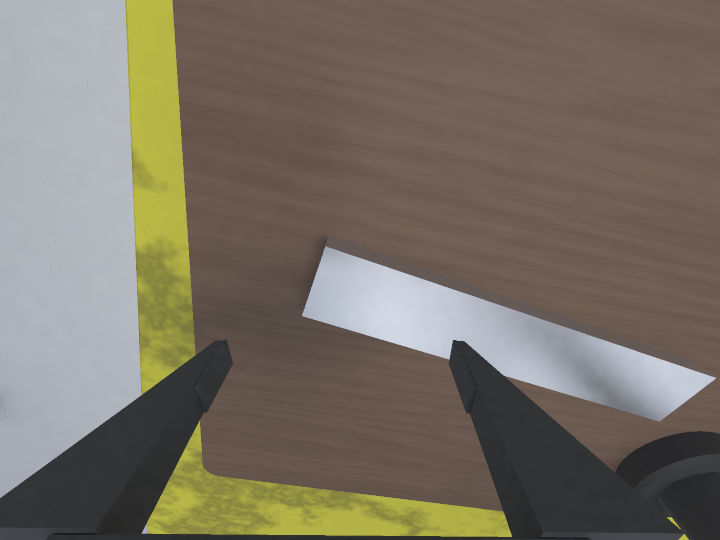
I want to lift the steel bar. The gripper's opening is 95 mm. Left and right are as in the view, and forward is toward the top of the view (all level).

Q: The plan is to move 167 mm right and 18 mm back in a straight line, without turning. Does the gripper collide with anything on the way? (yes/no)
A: no
